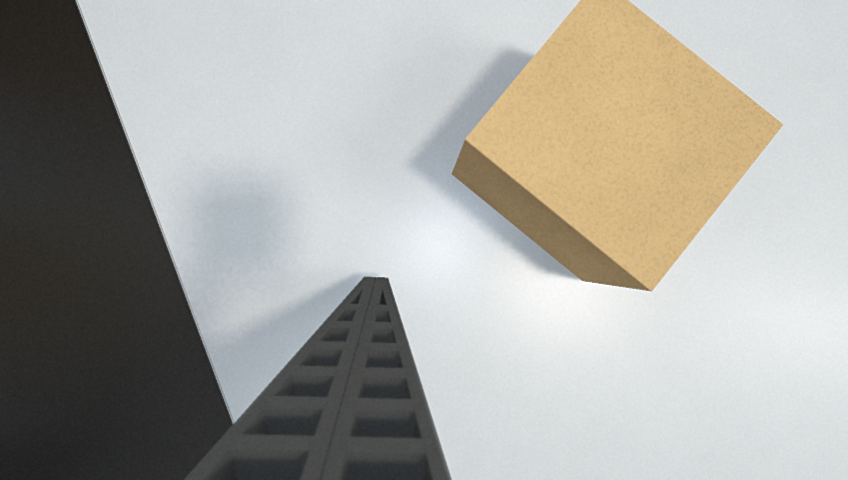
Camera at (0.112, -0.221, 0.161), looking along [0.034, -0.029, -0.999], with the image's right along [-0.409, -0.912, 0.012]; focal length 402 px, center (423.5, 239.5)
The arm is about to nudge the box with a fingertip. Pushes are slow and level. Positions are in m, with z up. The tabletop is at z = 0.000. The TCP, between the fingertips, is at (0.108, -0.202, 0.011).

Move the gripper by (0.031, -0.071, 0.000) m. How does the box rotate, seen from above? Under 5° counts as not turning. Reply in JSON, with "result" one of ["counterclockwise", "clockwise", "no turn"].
{"result": "clockwise"}

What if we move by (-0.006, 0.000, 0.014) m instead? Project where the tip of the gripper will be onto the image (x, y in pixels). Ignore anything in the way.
(379, 307)

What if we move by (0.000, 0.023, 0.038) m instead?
(283, 332)
